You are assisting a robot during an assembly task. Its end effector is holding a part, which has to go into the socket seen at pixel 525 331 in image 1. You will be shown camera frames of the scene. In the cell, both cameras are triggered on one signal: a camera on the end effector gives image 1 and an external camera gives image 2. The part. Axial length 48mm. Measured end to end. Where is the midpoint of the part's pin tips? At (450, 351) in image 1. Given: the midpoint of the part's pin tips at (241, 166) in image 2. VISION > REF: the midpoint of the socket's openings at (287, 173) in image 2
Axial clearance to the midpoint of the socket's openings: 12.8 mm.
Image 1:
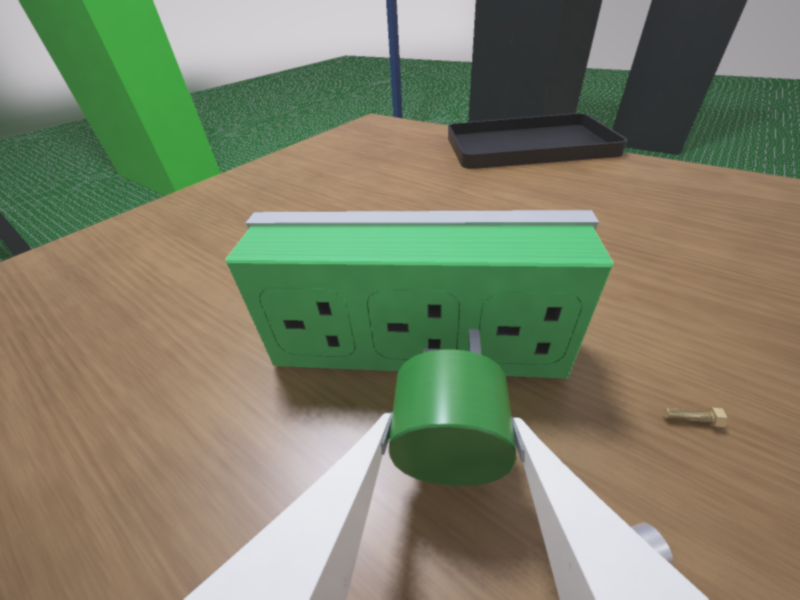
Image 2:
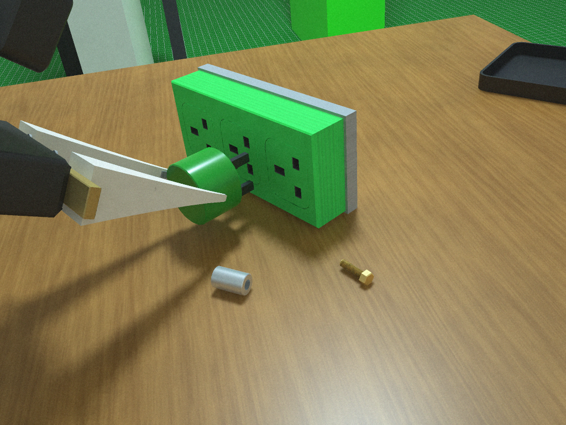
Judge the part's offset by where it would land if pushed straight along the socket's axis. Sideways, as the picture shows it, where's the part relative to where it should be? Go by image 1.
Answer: Too far left

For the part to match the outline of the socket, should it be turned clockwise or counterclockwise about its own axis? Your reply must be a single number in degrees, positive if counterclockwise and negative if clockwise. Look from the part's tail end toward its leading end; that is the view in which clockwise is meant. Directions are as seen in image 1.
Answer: -2

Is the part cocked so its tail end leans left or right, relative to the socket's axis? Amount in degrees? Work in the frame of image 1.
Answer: 0°
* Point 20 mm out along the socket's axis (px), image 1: (533, 367)
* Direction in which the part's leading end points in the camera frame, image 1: [0.10, -0.66, 0.74]
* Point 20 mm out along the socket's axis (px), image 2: (265, 186)
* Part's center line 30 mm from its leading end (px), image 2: (207, 184)
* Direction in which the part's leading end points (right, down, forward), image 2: [0.73, -0.44, 0.53]
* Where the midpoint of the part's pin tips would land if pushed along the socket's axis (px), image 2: (254, 159)
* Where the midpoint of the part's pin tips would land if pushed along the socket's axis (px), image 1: (450, 330)

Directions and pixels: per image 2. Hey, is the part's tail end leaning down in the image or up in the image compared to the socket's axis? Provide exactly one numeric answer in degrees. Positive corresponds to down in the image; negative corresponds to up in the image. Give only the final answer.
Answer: 0
